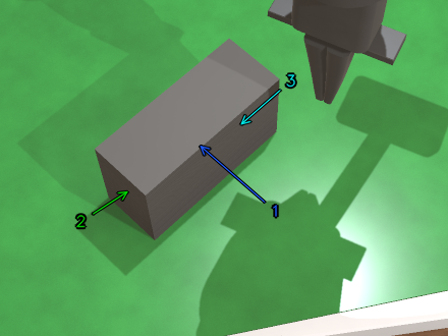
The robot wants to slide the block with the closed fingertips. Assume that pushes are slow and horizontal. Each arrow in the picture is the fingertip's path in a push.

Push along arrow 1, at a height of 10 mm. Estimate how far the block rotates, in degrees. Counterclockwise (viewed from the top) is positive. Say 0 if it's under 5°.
22
